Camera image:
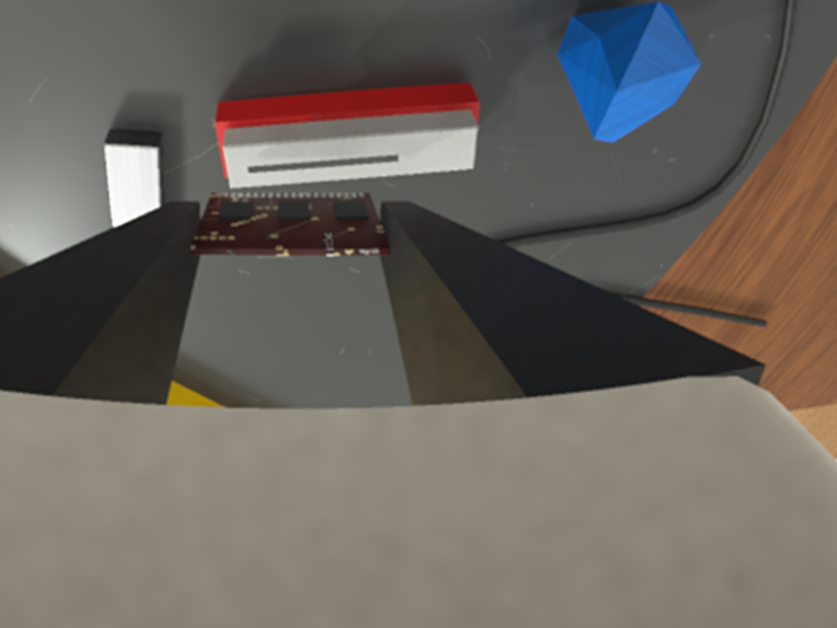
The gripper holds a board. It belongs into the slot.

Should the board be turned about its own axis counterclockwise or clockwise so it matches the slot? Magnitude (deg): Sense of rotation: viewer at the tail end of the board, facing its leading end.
5° counterclockwise
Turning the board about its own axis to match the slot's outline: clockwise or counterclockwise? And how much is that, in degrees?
5° counterclockwise
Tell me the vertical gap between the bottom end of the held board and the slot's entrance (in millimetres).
13.7
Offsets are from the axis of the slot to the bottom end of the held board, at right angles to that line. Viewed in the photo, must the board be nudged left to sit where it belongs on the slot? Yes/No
No
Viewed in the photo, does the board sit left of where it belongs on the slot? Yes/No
Yes
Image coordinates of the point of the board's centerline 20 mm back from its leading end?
(290, 221)
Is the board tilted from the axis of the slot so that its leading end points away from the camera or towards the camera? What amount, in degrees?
22° away
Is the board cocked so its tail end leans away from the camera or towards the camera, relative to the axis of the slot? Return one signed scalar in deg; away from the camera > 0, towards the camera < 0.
-22
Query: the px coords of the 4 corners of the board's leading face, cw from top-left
(212, 192), (368, 192), (368, 197), (212, 197)
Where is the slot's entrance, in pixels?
(323, 164)
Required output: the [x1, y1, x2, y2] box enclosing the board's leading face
[212, 192, 368, 197]
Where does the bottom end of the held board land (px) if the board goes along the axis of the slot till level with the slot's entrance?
(289, 164)
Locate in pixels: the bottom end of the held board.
(290, 195)
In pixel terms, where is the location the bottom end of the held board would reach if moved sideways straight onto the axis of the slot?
(326, 195)
